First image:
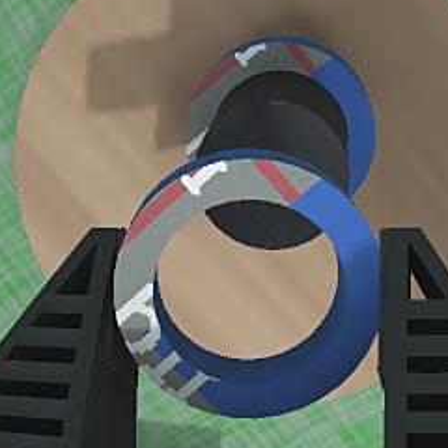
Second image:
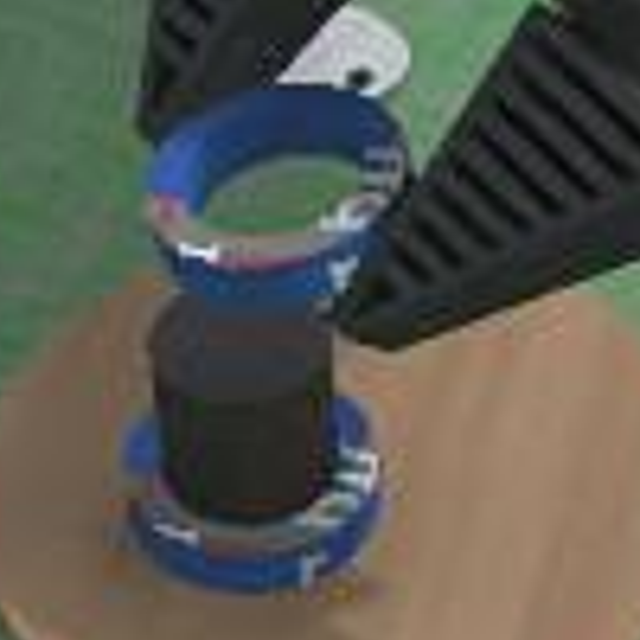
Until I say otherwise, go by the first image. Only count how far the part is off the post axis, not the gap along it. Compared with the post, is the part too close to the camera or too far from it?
Too far
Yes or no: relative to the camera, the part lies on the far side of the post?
Yes
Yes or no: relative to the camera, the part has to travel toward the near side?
Yes
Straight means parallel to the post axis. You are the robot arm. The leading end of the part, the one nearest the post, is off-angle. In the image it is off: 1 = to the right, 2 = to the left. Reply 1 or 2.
2
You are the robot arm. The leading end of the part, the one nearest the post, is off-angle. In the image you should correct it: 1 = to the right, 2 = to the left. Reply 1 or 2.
1
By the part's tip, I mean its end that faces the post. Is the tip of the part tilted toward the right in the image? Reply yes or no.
no
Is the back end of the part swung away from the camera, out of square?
No
